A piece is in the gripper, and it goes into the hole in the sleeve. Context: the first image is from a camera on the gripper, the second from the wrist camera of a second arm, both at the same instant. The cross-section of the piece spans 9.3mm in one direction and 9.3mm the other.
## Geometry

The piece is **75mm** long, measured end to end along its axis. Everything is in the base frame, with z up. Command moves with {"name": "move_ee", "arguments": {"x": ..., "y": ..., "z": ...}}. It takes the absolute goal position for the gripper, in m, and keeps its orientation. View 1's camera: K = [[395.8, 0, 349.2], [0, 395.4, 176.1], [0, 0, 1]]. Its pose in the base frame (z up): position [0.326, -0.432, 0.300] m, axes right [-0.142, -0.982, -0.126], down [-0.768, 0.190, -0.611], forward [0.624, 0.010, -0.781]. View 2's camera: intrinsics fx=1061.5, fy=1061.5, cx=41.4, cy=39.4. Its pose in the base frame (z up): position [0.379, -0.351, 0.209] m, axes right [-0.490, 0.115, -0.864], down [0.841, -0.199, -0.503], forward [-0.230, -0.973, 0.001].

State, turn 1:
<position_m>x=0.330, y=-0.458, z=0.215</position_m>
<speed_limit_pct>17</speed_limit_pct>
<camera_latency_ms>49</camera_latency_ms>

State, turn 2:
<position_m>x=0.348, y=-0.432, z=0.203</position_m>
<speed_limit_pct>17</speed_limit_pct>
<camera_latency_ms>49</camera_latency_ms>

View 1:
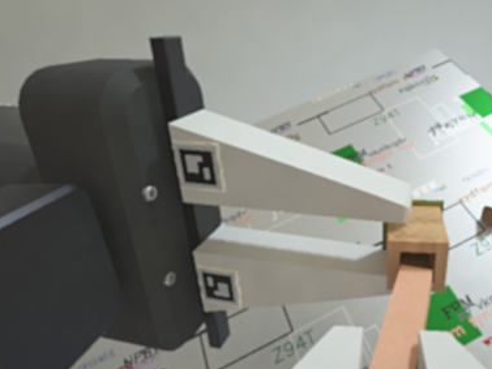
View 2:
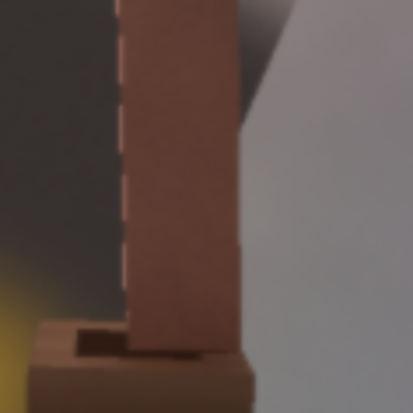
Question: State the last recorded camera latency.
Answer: 49 ms

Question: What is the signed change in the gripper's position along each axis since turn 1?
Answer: x=0.018, y=0.026, z=-0.012
